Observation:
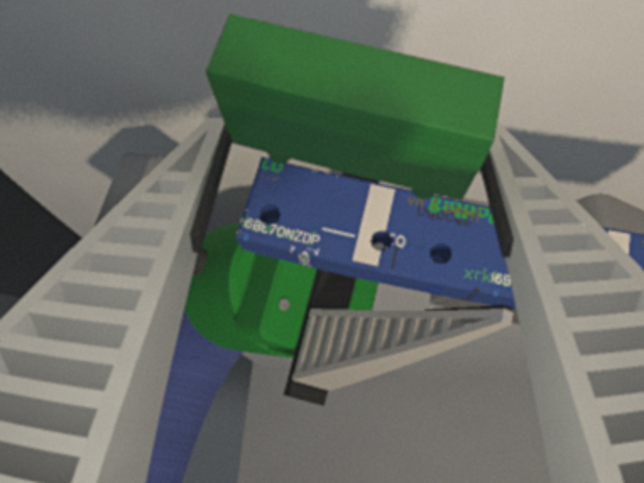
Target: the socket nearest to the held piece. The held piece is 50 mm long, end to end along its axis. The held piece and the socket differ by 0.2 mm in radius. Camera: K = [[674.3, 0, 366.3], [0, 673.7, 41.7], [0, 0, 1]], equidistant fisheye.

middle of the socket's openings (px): [324, 227]
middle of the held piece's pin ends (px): [351, 170]
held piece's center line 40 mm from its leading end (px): [354, 98]
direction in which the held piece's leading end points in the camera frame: [-0.03, 0.51, 0.86]
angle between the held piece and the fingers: 55°
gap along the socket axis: 49.9 mm
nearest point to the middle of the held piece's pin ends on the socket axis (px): [319, 167]
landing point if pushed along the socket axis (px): [350, 230]
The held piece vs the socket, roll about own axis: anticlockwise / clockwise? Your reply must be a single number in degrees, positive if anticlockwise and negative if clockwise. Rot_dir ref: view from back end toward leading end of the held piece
-1
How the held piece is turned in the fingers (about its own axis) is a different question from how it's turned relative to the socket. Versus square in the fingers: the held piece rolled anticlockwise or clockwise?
clockwise
